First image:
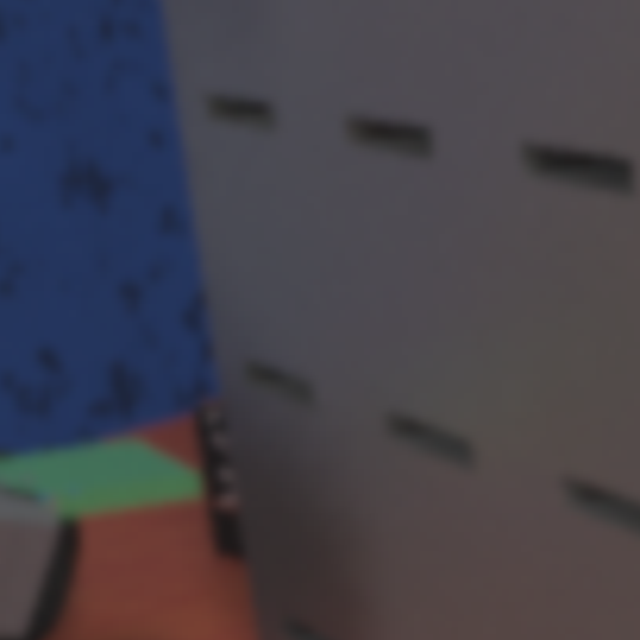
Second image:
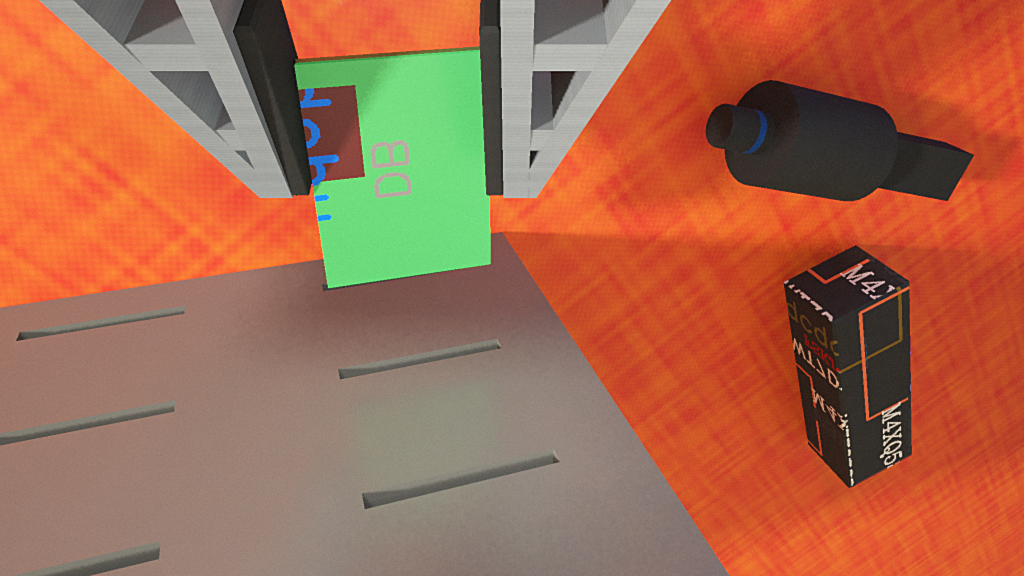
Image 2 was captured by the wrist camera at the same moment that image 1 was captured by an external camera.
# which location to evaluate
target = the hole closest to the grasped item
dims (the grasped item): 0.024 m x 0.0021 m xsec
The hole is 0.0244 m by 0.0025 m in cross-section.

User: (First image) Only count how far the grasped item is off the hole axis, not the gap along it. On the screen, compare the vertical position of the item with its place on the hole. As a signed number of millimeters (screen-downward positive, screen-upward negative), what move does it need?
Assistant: -5.7 mm
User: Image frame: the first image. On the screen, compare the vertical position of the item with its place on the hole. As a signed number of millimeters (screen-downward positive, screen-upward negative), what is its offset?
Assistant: +5.7 mm
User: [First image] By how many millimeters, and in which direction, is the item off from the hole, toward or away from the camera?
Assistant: 1.2 mm away from the camera
